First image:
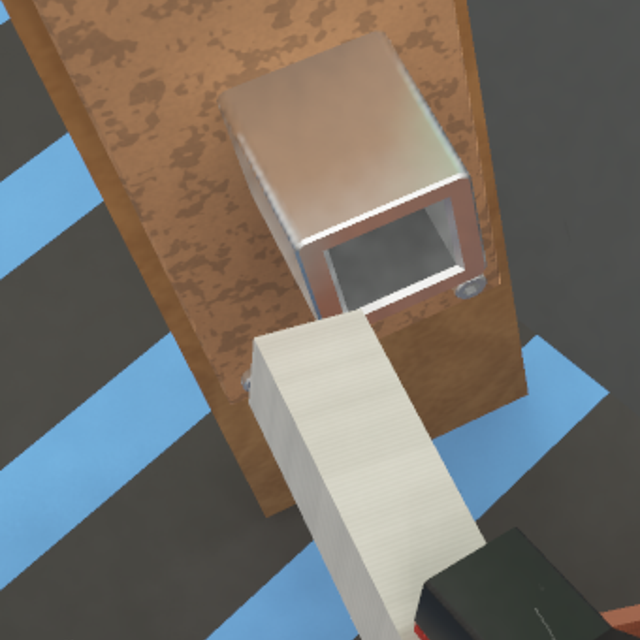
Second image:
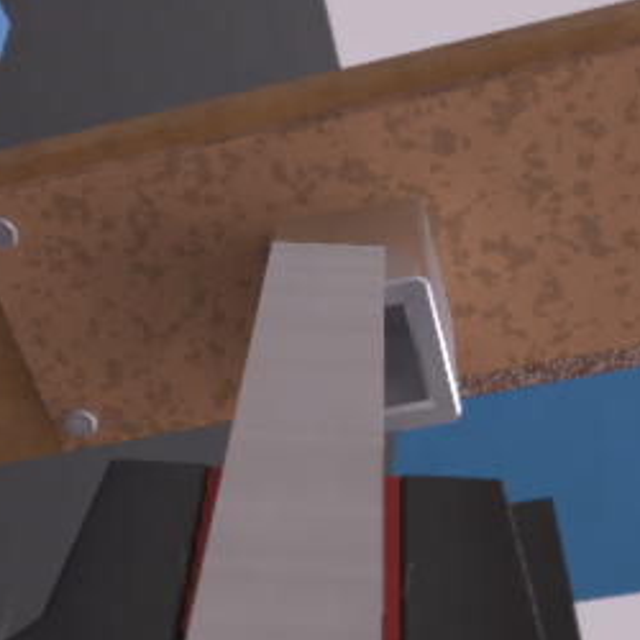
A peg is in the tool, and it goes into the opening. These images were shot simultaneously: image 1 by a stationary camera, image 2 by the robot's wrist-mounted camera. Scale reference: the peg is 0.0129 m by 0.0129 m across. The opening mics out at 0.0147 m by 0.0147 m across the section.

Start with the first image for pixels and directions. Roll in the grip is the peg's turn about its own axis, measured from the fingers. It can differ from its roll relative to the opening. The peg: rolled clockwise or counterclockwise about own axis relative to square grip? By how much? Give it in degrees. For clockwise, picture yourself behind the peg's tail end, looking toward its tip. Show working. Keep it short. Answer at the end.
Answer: Across its tip, its midline runs from (251, 371) to (356, 341)
Square in the fingers, that would run from (251, 371) to (356, 341)
So it's rolled about 0°
Answer: 0 deg
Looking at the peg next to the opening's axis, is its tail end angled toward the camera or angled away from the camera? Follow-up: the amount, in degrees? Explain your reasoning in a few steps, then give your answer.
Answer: If it were straight, the peg would be seen about 58° from end-on
It's seen about 58° from end-on
Its tail end leans 58 - 58 = 0°
Answer: 0 deg
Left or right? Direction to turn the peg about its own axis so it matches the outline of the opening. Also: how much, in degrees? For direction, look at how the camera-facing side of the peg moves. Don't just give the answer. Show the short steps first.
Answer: Across its tip, its midline runs from (251, 371) to (356, 341)
Matched to the opening, that would run from (252, 379) to (355, 333)
So it's rolled about 16° right
Answer: Left, 16 deg
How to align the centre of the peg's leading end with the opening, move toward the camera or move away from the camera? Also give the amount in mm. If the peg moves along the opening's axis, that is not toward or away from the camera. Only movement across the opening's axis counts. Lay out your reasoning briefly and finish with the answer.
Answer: The first image: tip at (304, 356), opening at (397, 261)
The second image: tip at (327, 293), opening at (360, 366)
Let g be the gap along the axis, d the offset away from the first image's camera, and s the offset to the right in the first image
s ≈ -14.7 mm
In the first image it looks 4.7 mm out along the axis: 0.84 g + 0.55 d + 0.02 s = 4.7
In the second image it looks -4.2 mm across the axis (right is positive): -0.93 d + 0.36 s = -4.2
Solving: g = 6.7 mm, d = -1.2 mm
Answer: Away, 1.2 mm
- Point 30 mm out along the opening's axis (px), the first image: (505, 457)
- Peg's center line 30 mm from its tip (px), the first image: (410, 566)
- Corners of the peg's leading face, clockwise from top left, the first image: (253, 337), (361, 308), (351, 373), (248, 403)
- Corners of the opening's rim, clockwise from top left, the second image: (290, 329), (403, 306), (428, 403), (319, 423)
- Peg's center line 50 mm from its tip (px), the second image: (294, 605)
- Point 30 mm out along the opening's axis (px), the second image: (353, 522)
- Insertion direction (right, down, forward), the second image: [0.07, -0.45, 0.89]
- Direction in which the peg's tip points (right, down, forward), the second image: [0.07, -0.45, 0.89]
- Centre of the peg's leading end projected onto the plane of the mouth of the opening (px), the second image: (330, 266)
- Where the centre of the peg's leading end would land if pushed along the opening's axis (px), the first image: (282, 312)
